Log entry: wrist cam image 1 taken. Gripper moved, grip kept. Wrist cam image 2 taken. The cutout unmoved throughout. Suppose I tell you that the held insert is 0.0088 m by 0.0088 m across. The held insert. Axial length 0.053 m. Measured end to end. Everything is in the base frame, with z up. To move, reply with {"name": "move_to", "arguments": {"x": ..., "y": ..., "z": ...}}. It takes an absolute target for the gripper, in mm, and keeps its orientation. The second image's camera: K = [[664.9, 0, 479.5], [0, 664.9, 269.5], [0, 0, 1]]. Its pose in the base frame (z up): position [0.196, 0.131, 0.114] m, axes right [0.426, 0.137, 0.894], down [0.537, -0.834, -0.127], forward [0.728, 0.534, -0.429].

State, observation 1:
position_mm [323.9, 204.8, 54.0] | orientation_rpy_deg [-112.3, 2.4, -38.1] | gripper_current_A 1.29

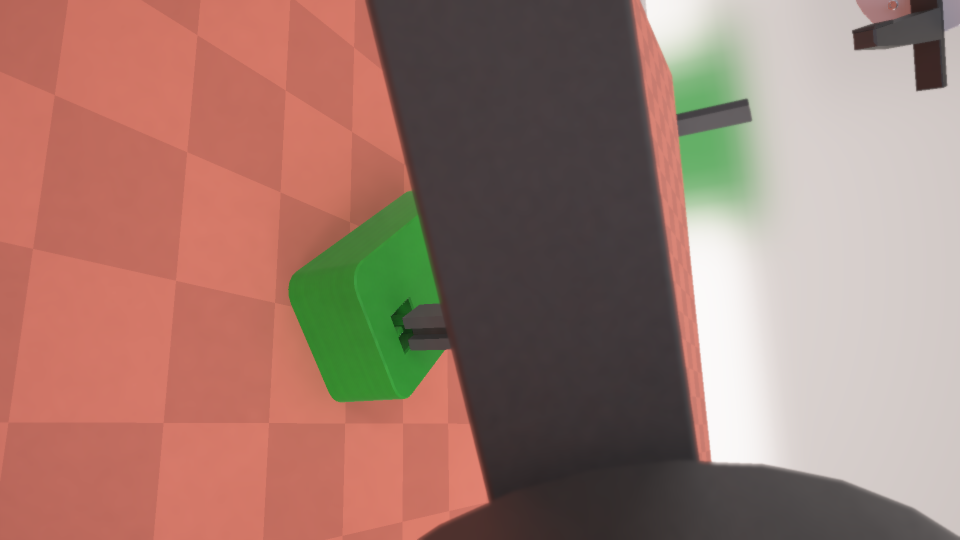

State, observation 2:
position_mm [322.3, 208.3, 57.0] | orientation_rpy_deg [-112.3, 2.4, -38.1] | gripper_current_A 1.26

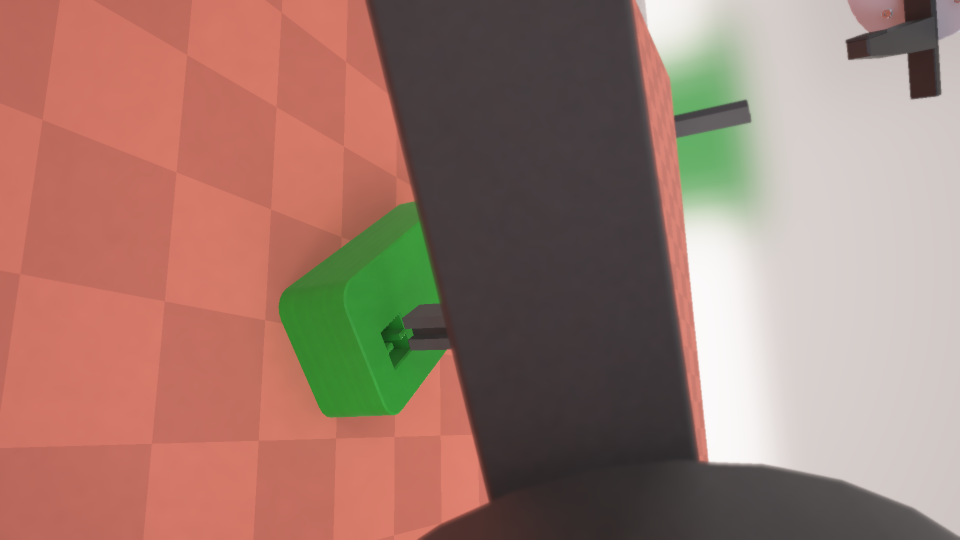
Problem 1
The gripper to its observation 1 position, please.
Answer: {"name": "move_to", "arguments": {"x": 323.9, "y": 204.8, "z": 54.0}}

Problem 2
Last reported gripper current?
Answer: 1.26 A
